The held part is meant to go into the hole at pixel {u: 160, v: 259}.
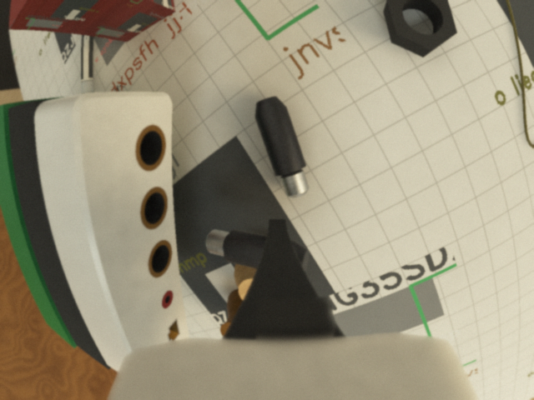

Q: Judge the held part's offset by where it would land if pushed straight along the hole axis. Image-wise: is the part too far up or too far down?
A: Too far up
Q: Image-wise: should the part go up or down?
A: Down
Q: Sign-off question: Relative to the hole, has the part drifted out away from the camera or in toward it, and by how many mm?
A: Out away from the camera, 29 mm
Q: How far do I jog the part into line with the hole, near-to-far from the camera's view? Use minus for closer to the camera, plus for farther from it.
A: -29 mm
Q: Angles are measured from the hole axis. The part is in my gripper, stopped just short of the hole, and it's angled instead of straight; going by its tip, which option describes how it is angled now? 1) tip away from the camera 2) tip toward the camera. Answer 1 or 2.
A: 1
